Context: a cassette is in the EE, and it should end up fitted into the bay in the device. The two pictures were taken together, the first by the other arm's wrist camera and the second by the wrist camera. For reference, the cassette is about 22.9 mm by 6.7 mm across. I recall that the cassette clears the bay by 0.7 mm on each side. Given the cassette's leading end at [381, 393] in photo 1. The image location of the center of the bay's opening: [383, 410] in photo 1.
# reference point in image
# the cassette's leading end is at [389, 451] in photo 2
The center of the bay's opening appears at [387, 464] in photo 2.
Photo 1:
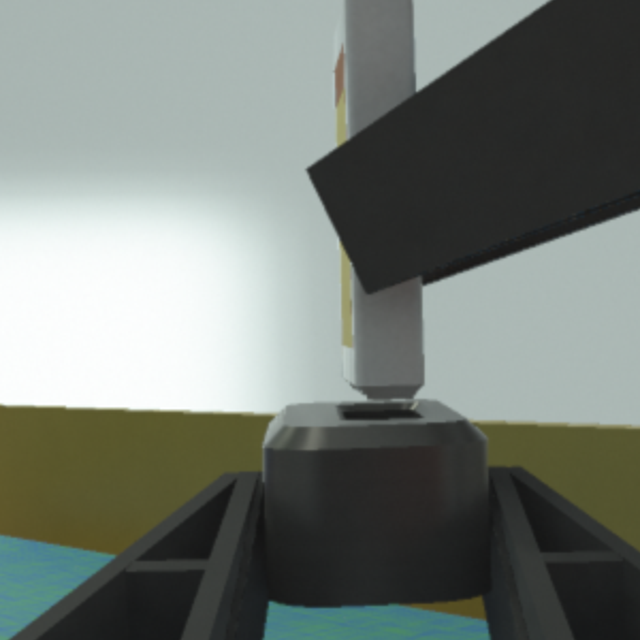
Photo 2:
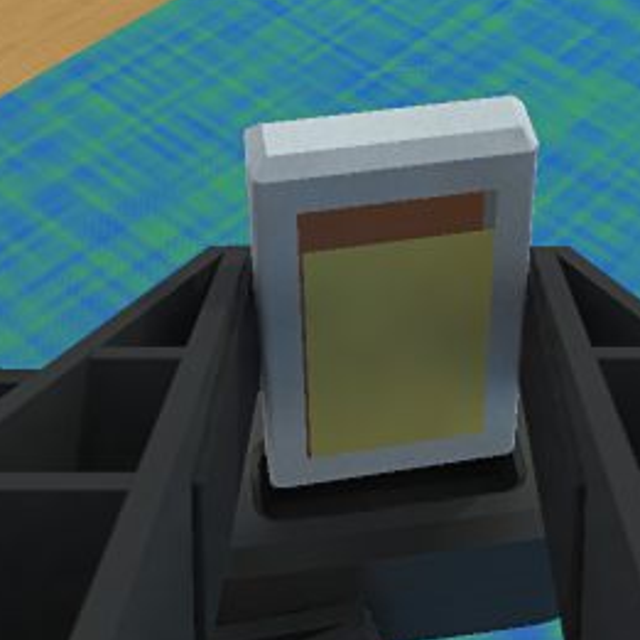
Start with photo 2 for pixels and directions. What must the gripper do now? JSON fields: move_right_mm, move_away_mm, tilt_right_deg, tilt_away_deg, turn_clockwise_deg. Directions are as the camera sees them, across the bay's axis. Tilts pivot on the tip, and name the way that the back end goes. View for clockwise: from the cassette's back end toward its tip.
{"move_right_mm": -0.1, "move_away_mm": -0.2, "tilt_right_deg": 0, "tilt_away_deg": 0, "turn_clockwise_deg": 2}

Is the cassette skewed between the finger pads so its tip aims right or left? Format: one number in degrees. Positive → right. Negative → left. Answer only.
0.0

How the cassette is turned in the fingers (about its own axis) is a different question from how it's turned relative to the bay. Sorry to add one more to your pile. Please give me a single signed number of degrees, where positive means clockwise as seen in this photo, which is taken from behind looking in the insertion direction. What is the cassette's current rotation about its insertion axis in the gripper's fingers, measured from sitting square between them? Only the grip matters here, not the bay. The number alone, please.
-10.4

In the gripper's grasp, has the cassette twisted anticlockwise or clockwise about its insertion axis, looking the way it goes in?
Anticlockwise

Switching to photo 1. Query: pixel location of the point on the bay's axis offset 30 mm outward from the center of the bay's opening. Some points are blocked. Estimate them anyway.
[375, 122]

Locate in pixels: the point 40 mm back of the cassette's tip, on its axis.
[369, 10]

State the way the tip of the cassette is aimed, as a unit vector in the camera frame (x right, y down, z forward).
[0.03, 1.00, 0.00]

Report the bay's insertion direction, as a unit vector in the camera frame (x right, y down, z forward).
[0.03, 1.00, 0.00]

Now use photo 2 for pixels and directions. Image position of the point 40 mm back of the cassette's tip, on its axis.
[391, 127]

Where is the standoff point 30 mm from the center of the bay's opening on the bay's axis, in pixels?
[389, 236]

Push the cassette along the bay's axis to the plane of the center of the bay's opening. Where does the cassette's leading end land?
[389, 462]

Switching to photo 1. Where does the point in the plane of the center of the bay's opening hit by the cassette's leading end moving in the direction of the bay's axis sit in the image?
[381, 410]
